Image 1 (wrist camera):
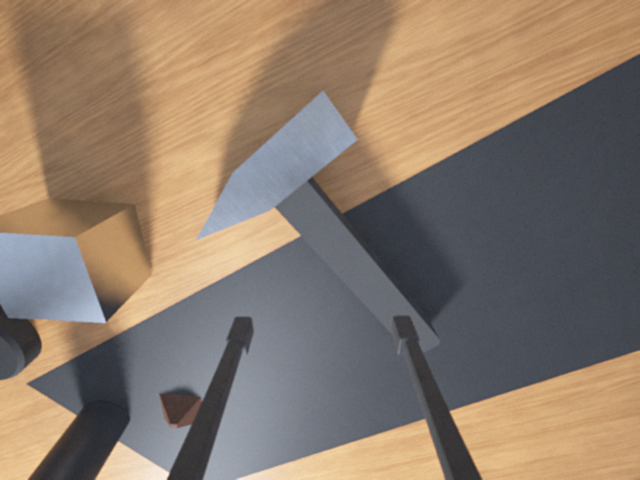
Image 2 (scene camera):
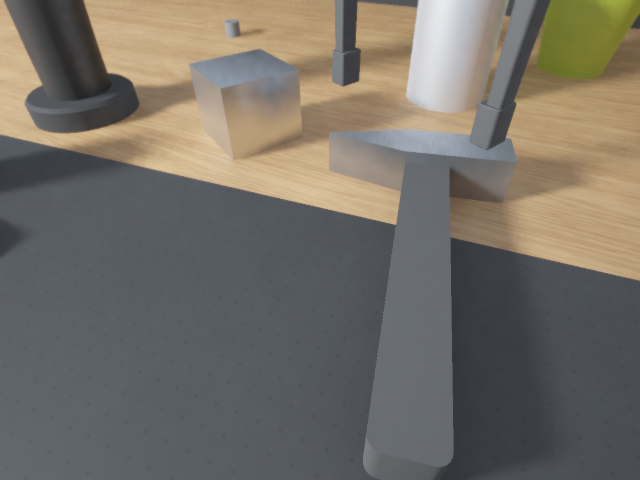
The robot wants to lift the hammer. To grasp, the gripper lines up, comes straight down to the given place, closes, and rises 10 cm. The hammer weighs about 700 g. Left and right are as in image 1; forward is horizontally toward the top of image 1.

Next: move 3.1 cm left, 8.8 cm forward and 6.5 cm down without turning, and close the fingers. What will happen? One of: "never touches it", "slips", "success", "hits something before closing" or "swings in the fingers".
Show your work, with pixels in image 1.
Open fingertips: (208, 129) and (330, 128)
Their height above the table: 1.5 cm
Way in: a finger hits the hammer at (333, 140).
Answer: hits something before closing
